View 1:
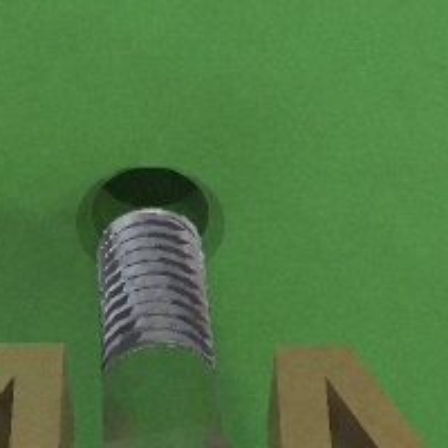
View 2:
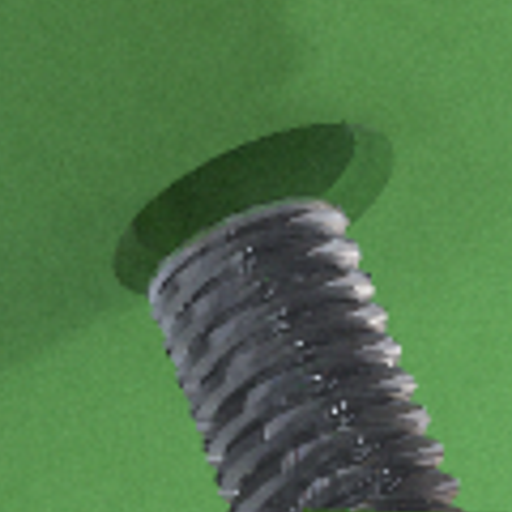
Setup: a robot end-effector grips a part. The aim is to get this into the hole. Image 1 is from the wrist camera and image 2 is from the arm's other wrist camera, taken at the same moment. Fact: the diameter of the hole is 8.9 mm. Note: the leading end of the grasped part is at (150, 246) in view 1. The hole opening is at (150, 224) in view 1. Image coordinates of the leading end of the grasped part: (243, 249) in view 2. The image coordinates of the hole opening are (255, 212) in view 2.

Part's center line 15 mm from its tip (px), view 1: (160, 409)
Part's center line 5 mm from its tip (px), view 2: (293, 375)
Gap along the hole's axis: 1.2 mm
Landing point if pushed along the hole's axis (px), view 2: (231, 220)
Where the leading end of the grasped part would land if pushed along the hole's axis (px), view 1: (149, 234)
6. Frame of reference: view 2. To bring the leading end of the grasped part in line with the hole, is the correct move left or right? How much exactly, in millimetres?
Right, 0.9 mm
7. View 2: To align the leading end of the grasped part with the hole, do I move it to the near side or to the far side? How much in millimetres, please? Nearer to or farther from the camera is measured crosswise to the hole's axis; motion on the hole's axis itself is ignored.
Far side, 0.2 mm
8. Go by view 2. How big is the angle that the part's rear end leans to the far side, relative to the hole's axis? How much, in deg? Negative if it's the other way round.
2.5
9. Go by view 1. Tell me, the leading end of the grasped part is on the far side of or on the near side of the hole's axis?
Far side
